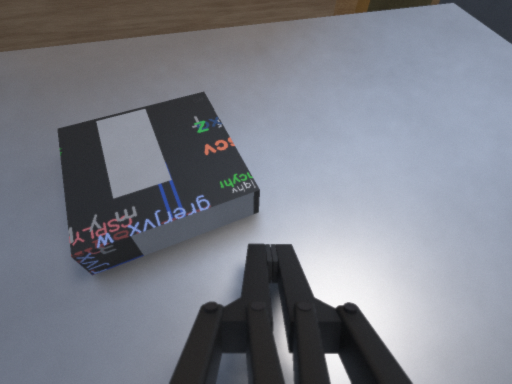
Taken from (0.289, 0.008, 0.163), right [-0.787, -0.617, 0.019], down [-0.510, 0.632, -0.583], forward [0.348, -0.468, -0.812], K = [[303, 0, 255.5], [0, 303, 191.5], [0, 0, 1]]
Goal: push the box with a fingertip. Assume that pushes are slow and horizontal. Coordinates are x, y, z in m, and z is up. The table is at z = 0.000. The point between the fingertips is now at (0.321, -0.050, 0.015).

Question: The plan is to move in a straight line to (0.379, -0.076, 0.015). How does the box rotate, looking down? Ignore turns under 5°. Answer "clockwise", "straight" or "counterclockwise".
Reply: counterclockwise
